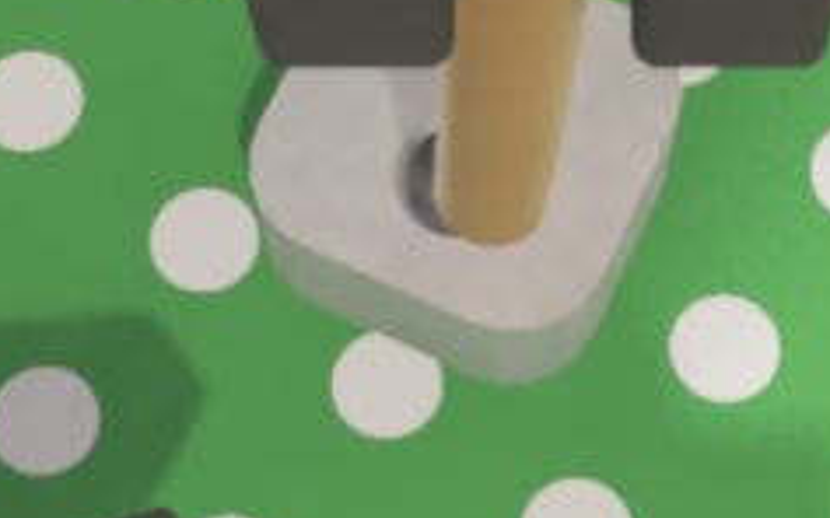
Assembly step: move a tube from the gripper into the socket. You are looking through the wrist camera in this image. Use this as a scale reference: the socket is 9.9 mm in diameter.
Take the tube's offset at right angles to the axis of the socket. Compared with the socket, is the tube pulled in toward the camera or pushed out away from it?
Pulled in
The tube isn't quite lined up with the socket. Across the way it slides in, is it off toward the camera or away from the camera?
toward
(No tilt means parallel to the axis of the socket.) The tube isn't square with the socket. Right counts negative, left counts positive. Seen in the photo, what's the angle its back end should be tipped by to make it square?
2°
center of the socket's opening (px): (459, 174)
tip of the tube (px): (493, 191)
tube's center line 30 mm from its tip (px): (510, 50)
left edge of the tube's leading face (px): (434, 191)
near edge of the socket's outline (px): (459, 227)
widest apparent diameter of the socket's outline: 112 px
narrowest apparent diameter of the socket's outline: 104 px
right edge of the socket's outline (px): (514, 174)
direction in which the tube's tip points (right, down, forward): [-0.06, 0.36, 0.93]
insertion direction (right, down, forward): [-0.02, 0.36, 0.93]
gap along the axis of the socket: 21.5 mm
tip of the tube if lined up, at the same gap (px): (457, 87)
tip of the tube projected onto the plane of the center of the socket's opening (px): (492, 270)
